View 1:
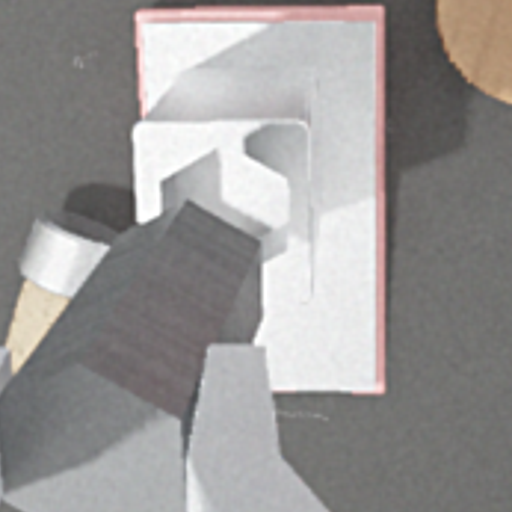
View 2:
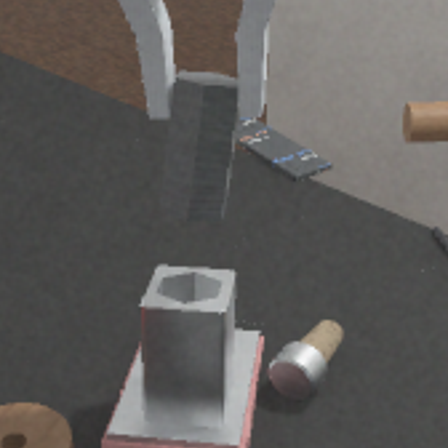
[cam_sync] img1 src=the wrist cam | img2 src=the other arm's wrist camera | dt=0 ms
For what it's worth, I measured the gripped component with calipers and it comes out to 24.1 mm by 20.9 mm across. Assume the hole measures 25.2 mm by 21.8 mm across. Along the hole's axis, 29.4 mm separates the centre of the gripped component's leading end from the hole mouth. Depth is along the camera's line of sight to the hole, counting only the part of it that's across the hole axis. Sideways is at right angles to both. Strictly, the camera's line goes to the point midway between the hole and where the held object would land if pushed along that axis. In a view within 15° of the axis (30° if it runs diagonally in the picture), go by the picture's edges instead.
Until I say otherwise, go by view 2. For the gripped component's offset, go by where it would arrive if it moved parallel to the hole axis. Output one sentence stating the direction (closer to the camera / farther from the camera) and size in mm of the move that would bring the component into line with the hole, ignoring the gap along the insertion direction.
Move it 0.9 mm farther from the camera.

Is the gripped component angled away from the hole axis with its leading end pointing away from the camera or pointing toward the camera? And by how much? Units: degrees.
Toward, 4°

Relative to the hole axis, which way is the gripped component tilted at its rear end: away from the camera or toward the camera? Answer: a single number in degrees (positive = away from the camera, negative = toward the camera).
4

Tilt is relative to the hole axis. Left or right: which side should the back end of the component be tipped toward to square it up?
Left

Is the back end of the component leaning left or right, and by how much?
Right, 7°

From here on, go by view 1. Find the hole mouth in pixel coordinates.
(224, 215)

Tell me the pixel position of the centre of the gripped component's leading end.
(191, 275)

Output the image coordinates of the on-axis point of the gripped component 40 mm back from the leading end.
(101, 438)

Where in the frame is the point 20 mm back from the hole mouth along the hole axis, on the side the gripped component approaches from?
(208, 257)

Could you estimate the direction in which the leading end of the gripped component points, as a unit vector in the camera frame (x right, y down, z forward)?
[0.15, -0.35, 0.93]

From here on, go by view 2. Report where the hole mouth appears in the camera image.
(189, 287)

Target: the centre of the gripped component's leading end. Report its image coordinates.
(192, 210)

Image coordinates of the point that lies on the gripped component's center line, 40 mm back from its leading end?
(208, 91)

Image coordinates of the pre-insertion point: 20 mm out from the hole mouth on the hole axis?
(189, 235)

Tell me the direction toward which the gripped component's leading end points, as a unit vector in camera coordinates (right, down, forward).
[-0.12, 0.91, 0.40]

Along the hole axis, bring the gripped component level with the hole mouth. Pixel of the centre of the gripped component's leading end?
(192, 288)

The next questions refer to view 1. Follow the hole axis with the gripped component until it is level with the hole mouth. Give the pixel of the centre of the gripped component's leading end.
(217, 211)
